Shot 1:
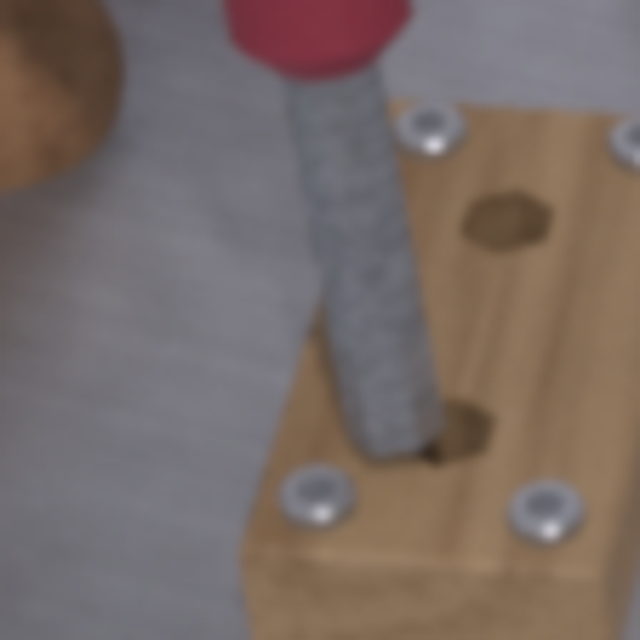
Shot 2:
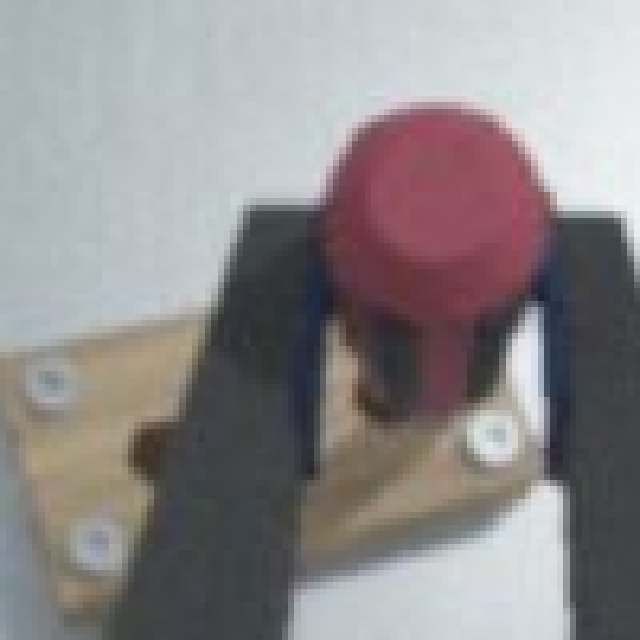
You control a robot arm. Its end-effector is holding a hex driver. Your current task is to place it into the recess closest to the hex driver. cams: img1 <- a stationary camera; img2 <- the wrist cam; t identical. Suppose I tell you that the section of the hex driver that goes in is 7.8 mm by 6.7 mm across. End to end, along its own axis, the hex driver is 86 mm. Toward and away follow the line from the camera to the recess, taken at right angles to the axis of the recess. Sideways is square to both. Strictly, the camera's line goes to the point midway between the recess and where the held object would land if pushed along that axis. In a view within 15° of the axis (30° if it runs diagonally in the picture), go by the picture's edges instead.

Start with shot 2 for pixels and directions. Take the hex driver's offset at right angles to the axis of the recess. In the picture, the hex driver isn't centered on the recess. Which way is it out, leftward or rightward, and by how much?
Rightward, 5 mm
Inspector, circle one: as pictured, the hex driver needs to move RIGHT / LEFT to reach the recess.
Left
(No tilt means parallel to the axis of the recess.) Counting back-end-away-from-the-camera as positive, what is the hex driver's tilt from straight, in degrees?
-14 degrees
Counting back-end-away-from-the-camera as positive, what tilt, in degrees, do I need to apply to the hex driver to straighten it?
14 degrees
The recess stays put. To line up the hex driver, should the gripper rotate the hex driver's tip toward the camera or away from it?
Rotate the tip 14° toward the camera.
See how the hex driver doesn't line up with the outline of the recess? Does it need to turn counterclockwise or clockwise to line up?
counterclockwise
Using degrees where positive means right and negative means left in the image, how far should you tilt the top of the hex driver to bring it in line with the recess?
5°
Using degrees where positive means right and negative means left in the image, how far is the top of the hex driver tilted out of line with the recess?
-5°
